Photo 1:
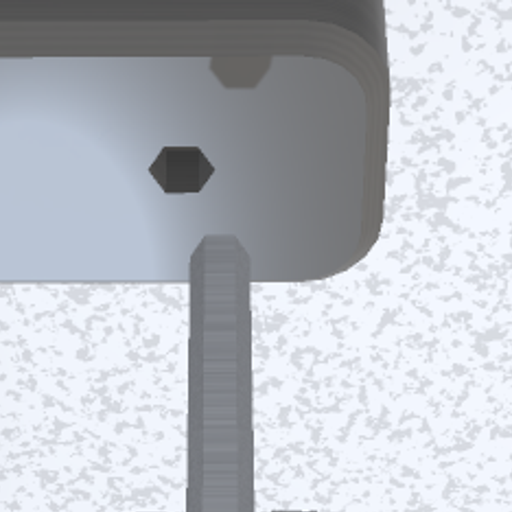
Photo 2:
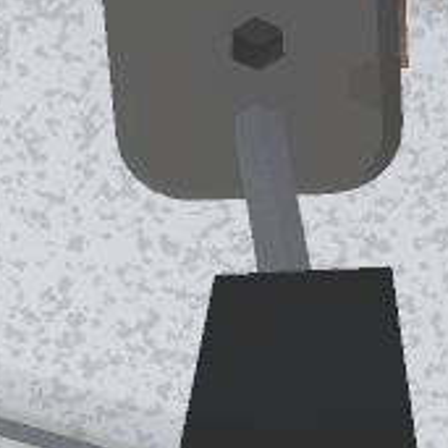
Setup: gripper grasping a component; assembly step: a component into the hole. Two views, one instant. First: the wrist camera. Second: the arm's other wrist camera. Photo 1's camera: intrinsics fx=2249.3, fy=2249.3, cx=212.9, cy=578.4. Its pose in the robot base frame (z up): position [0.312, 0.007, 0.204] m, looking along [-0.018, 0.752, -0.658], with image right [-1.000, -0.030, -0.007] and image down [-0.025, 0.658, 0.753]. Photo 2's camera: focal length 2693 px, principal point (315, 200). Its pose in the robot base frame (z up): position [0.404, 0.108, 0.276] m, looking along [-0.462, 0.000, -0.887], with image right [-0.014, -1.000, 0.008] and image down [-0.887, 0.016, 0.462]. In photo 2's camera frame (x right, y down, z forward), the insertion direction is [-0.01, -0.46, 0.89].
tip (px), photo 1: (219, 254)
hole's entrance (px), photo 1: (181, 170)
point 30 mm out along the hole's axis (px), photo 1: (174, 459)
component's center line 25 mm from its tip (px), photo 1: (220, 486)
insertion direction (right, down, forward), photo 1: [0.01, -0.75, 0.66]
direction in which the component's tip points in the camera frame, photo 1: [0.00, -0.69, 0.72]
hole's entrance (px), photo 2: (256, 43)
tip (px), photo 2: (258, 126)
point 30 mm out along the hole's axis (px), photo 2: (252, 211)
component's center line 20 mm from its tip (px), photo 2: (279, 244)
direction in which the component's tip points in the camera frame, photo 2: [-0.10, -0.46, 0.88]
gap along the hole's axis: 9.7 mm
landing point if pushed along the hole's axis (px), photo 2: (260, 75)
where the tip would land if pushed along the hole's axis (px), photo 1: (220, 169)

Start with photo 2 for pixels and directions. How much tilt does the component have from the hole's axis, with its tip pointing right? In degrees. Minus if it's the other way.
-5

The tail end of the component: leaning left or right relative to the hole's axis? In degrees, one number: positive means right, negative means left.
5
